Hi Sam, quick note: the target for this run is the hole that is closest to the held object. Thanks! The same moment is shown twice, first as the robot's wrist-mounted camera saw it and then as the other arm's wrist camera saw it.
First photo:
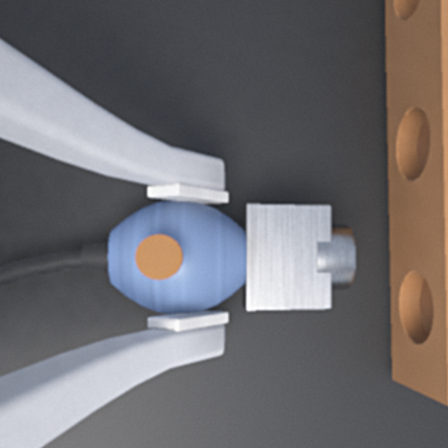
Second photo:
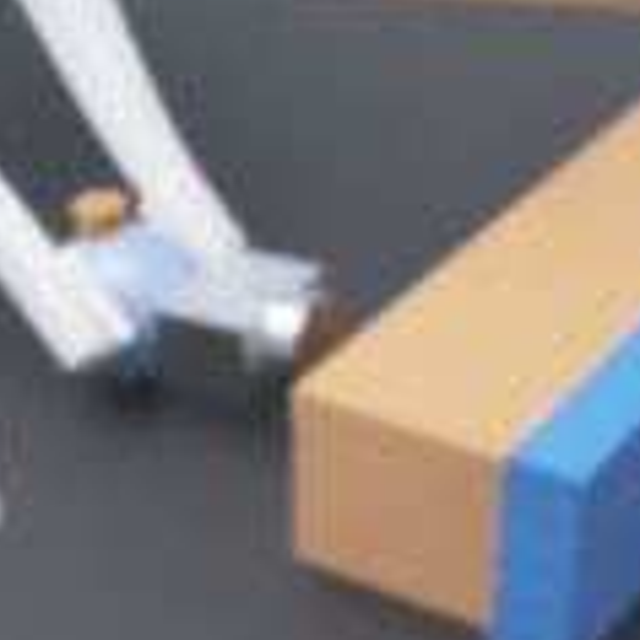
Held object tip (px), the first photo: (347, 257)
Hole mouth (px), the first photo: (415, 307)
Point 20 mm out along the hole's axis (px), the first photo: (339, 311)
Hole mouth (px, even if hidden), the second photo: (370, 412)
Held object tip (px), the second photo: (318, 343)
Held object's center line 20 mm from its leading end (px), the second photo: (219, 321)
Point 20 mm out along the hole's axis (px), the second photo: (261, 375)
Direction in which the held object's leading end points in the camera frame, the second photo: [0.82, 0.30, -0.49]
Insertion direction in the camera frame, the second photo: [0.83, 0.37, -0.41]
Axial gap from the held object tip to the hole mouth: 18 mm
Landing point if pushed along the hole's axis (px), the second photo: (413, 374)
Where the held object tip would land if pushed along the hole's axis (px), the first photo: (414, 255)

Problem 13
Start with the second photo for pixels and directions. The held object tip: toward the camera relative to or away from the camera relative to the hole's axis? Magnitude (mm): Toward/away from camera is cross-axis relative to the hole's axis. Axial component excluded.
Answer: Away, 10 mm

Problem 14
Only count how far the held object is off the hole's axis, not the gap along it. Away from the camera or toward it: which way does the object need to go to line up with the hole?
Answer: toward

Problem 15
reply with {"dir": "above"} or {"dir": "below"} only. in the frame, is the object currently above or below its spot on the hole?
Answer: {"dir": "above"}

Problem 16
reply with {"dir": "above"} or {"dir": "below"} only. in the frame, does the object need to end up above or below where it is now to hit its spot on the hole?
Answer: {"dir": "below"}

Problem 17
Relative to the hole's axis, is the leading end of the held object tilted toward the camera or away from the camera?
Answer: Toward

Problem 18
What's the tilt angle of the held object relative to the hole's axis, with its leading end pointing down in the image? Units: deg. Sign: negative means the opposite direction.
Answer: -4.1

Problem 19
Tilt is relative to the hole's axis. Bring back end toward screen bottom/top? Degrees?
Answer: Toward screen top, 4.1°
